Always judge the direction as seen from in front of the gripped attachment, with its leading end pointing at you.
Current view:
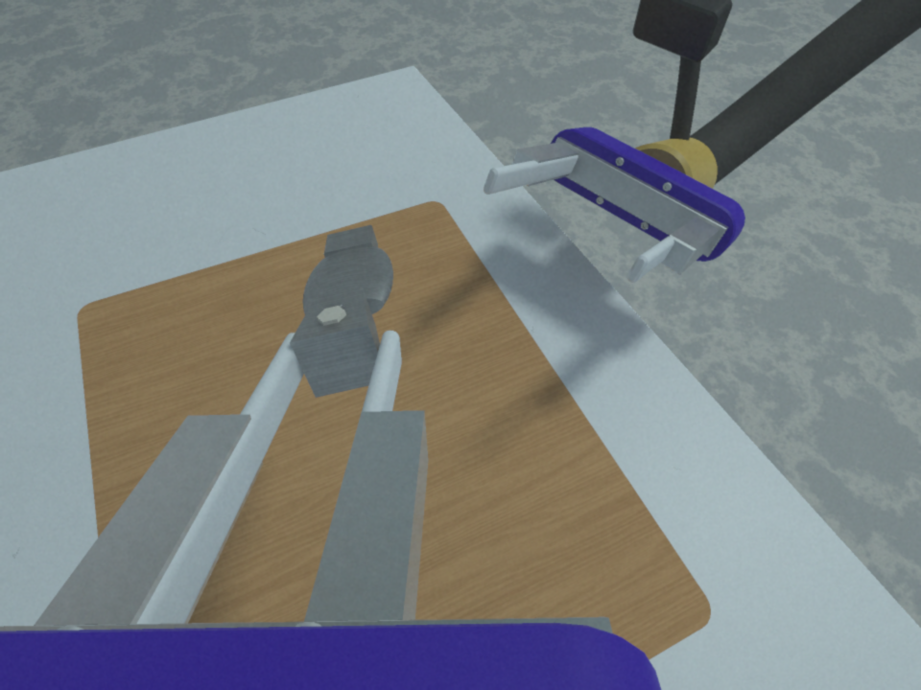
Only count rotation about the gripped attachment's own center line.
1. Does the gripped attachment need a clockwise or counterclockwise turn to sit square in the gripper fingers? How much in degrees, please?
9° counterclockwise
